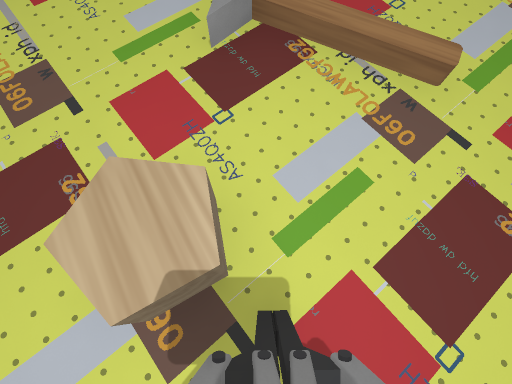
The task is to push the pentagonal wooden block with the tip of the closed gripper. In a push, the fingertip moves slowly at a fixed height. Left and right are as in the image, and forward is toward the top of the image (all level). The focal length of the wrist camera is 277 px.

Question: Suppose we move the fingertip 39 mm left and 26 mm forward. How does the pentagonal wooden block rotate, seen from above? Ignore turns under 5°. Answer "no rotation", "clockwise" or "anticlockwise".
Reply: no rotation

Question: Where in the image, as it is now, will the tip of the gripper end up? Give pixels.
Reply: (195, 265)

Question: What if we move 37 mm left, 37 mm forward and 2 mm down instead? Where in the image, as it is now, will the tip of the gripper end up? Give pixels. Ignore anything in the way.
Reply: (201, 244)
